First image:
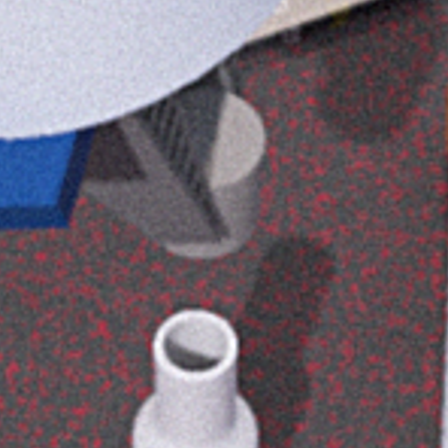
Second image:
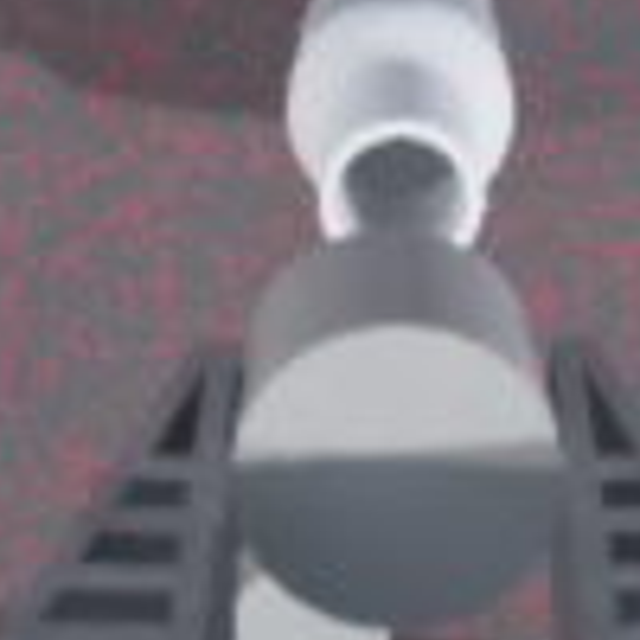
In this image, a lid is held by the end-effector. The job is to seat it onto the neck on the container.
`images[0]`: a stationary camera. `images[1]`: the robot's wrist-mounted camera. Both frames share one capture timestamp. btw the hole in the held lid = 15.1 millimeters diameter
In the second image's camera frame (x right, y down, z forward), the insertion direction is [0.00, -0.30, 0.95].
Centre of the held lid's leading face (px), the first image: (200, 209)
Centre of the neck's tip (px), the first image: (195, 345)
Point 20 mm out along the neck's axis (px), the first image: (195, 274)
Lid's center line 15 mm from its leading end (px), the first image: (203, 153)
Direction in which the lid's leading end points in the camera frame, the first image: [0.00, 0.60, 0.80]
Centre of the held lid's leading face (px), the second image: (390, 362)
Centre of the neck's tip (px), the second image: (401, 200)
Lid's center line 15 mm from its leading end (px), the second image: (395, 455)
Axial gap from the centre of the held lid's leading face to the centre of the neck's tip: 36.5 mm
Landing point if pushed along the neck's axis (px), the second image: (391, 193)
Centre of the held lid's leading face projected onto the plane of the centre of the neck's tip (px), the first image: (200, 341)
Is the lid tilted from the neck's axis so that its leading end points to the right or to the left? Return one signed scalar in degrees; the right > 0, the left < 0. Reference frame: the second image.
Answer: -1
